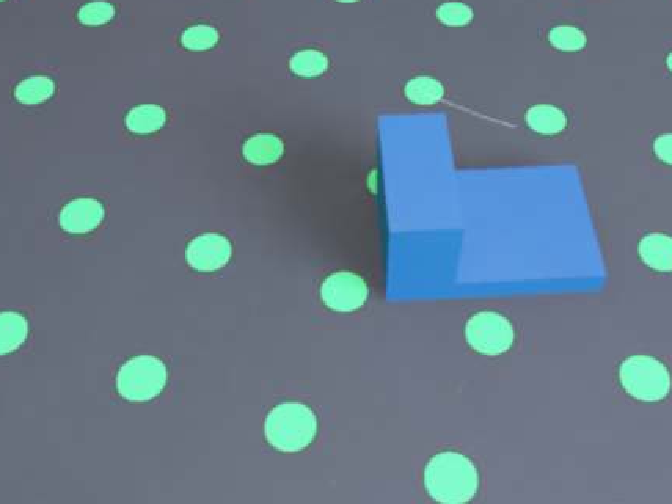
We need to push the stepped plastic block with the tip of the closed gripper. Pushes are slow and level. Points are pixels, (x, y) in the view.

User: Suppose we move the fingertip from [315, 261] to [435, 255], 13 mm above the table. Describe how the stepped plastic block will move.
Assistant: It slides, and turns counterclockwise by about 30° (seen from above).
